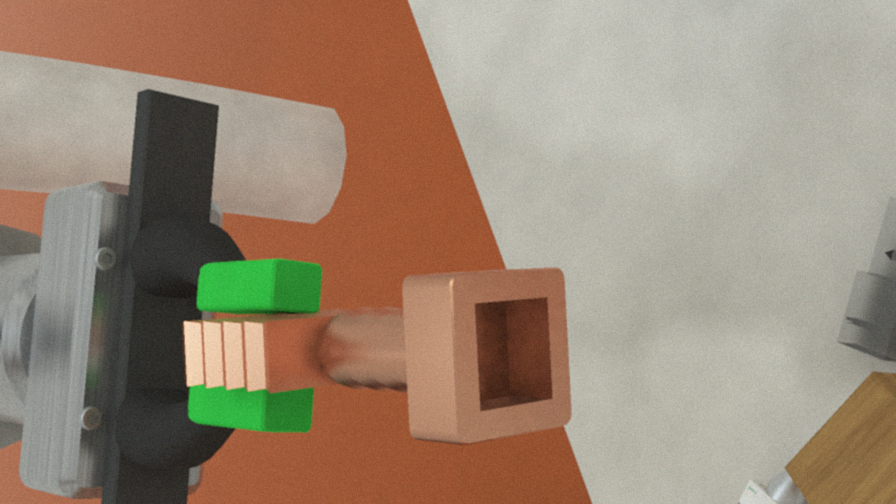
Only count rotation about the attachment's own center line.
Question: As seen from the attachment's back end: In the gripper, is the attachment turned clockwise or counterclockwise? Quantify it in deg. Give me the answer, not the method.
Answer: clockwise, 8.6°

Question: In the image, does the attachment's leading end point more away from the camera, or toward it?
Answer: toward

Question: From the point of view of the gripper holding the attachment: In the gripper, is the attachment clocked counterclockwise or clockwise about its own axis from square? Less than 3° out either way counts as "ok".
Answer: clockwise

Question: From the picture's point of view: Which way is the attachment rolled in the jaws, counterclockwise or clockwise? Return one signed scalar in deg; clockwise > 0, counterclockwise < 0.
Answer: -8.6

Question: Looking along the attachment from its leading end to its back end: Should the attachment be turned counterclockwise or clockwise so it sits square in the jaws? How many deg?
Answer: clockwise, 8.6°
